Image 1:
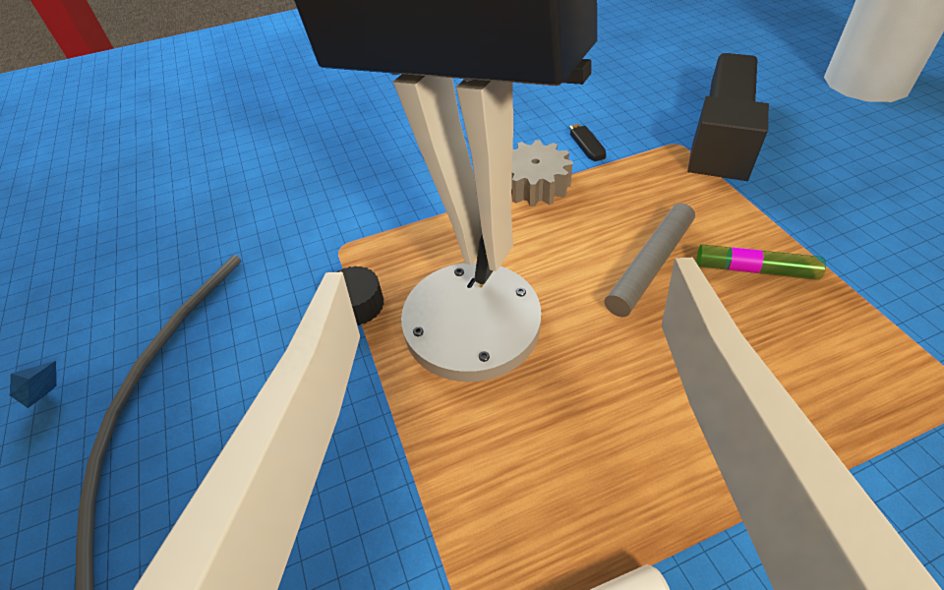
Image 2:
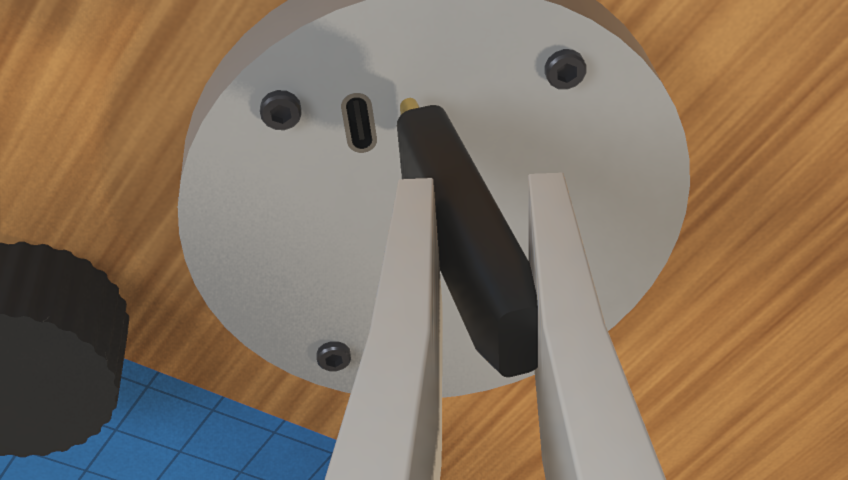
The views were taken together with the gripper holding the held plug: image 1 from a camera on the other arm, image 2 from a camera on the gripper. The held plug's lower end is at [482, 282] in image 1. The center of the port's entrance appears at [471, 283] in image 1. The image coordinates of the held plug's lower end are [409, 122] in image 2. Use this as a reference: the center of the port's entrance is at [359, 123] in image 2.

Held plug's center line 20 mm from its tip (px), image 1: [486, 260]
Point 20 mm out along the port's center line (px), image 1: [469, 259]
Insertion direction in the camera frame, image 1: [0.06, 0.65, 0.75]
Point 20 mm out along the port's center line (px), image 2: [369, 207]
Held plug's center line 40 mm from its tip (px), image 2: [500, 305]
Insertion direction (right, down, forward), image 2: [-0.11, -0.62, 0.78]
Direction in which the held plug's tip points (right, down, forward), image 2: [-0.27, -0.59, 0.76]
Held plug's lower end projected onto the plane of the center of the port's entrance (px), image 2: [407, 112]
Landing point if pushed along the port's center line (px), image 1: [482, 285]
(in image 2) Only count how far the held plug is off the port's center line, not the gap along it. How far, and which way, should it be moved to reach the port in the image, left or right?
7 mm left
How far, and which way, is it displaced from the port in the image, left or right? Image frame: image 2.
7 mm right
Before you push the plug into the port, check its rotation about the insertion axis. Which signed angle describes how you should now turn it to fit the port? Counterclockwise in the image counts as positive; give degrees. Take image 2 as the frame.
+2°
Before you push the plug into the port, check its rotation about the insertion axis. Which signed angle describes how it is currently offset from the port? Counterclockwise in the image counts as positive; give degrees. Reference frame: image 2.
-2°
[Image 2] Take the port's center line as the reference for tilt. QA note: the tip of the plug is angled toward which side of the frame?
Left
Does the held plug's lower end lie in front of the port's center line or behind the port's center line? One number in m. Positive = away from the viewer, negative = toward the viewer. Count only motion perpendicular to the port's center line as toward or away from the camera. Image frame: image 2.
-0.001
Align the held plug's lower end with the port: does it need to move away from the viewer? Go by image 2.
Yes
